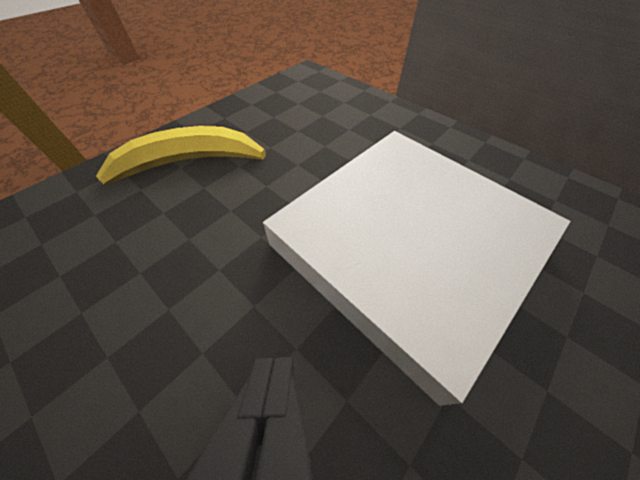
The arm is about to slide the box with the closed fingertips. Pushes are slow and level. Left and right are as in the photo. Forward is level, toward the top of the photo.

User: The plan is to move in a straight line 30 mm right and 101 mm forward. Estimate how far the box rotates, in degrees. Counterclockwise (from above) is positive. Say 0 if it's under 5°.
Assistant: -25

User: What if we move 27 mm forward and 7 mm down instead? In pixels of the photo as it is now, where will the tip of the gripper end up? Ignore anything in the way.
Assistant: (280, 323)

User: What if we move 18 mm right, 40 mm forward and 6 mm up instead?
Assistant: (309, 293)
